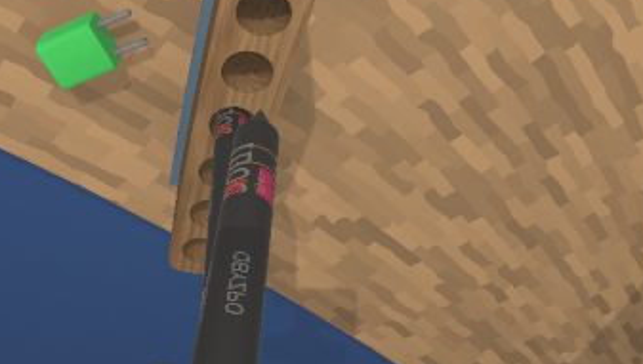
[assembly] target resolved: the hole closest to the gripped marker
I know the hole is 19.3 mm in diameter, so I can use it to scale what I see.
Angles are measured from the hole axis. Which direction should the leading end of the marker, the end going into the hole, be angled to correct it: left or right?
left
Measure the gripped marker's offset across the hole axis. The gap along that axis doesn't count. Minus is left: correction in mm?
-4.6 mm
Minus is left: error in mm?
4.6 mm
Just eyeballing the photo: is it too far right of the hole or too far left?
It's too far right.
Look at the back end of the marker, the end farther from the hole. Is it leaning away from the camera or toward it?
Toward it
